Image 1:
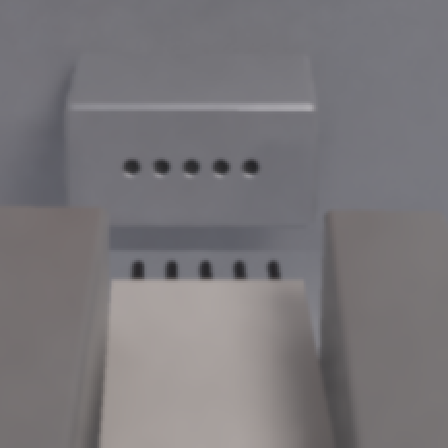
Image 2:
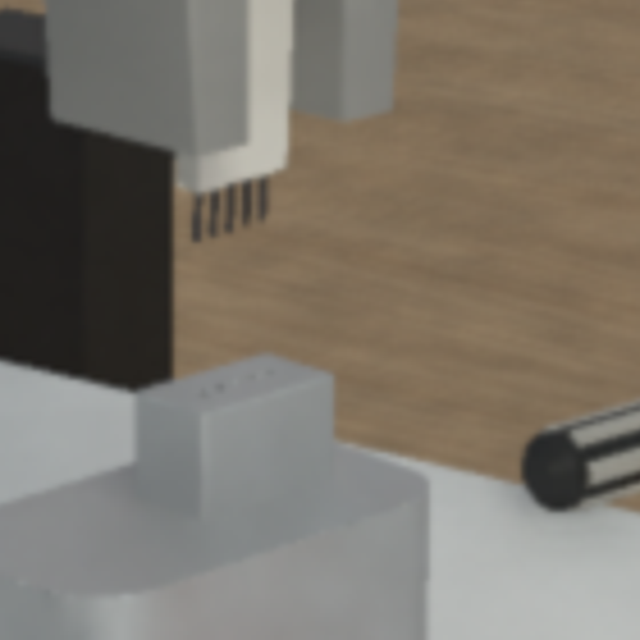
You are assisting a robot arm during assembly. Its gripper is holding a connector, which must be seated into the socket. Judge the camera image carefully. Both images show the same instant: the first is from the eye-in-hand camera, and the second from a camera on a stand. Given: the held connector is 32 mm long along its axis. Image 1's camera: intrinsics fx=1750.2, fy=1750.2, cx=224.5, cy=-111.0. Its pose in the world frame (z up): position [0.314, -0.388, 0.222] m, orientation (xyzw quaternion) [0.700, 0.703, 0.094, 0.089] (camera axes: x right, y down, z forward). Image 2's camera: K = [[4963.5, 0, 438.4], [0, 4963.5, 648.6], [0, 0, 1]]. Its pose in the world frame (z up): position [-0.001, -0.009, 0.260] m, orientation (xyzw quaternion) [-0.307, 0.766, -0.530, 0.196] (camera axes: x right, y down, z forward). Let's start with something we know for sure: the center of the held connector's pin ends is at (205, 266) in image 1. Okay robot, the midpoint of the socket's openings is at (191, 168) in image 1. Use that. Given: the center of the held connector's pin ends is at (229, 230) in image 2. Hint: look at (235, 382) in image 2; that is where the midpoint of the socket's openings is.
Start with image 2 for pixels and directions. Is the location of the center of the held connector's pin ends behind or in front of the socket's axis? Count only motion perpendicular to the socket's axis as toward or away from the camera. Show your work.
Image 2: tip at (229, 230), socket at (235, 382)
Image 1: tip at (205, 266), socket at (191, 168)
Let g be the gap along the axis, d the offset away from image 2's camera, and s the offset to the right in image 2
s ≈ -0.8 mm
In image 2 it looks 17.0 mm out along the axis: 0.95 g + 0.31 d = 17.0
In image 1 it looks 1.3 mm across the axis (right is positive): -0.69 d - 0.72 s = 1.3
Solving: g = 18.2 mm, d = -1.0 mm
Answer: In front
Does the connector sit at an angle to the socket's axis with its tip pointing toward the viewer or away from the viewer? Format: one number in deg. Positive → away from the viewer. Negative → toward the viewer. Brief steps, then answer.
Tip at (229, 230)
10 mm back along its center line: (232, 145)
If it were straight, that would be at (230, 143)
The difference has a component of 1.5 px toward the viewer
At about 2.42 px/mm, that's 1.5 / 2.42 = 0.6 mm
Its rear end leans asin(0.6 / 10) = 3° that way, so its tip points away from the viewer
Answer: 3
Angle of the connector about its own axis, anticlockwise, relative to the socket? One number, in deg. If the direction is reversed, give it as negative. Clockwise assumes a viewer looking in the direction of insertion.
-1
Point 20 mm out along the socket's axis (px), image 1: (188, 278)
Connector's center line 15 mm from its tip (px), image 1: (210, 357)
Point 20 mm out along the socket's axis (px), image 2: (237, 212)
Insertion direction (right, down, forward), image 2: [-0.02, 0.93, 0.36]
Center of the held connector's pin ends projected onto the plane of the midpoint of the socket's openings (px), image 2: (227, 385)
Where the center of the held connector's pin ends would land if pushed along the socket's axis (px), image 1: (206, 167)
